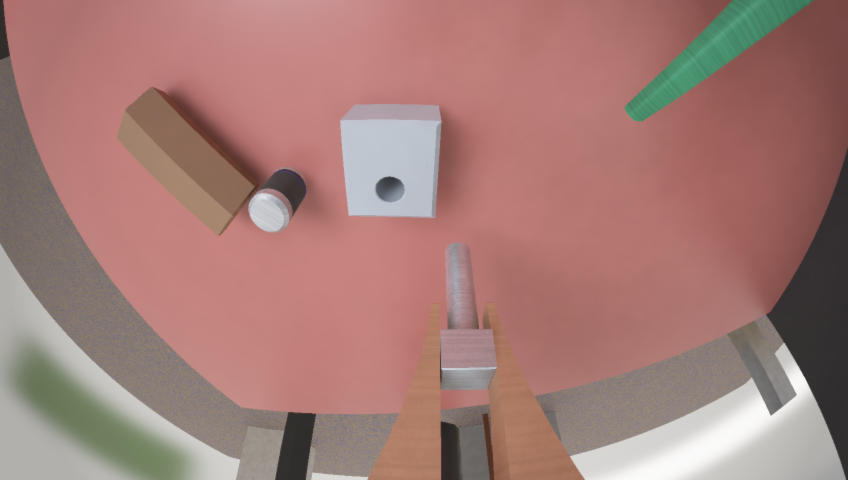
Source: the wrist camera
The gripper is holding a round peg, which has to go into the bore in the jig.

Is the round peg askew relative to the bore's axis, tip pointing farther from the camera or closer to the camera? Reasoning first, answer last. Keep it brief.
If it were straight, the round peg would be seen about 39° from end-on
It's seen about 42° from end-on
Its tail end leans 42 - 39 = 3° farther from the camera, so its tip points closer to the camera
=> closer
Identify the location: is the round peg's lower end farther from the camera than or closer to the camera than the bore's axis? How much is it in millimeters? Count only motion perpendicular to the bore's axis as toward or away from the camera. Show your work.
Tip at x=457, y=250, bore at x=390, y=190
Gap along the axis ≈ 1.8 mm
Pushed straight in, it lands at x=457, y=248
Its miss has a component of 58.6 px farther from the camera
Scale that way ≈ 1.87 px/mm
Offset = 58.6 / 1.87 = 31.3 mm
=> farther, 31.3 mm
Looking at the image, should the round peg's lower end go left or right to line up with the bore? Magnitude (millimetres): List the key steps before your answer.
Tip at x=457, y=250, bore at x=390, y=190
Gap along the axis ≈ 1.8 mm
Pushed straight in, it lands at x=457, y=248
Its miss has a component of 67.0 px right
Scale that way ≈ 2.24 px/mm
Offset = 67.0 / 2.24 = 29.9 mm
=> left, 29.9 mm
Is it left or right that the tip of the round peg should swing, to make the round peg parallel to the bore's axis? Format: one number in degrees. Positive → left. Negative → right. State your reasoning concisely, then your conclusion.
Tip at x=457, y=250
50 mm back along its center line: x=464, y=342
If it were straight, that would be at x=468, y=338
The difference has a component of 4.0 px left
At about 2.75 px/mm, that's 4.0 / 2.75 = 1.5 mm
Its tail end leans asin(1.5 / 50) = 2° that way, so its tip points right
=> 2
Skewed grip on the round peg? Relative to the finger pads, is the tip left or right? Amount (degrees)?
0°
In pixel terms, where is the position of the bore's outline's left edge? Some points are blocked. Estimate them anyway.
x=375, y=190
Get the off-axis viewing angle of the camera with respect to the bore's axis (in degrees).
28°
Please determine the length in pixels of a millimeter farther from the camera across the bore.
2.1
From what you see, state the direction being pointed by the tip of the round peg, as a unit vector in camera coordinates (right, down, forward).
[0.00, -0.65, 0.76]
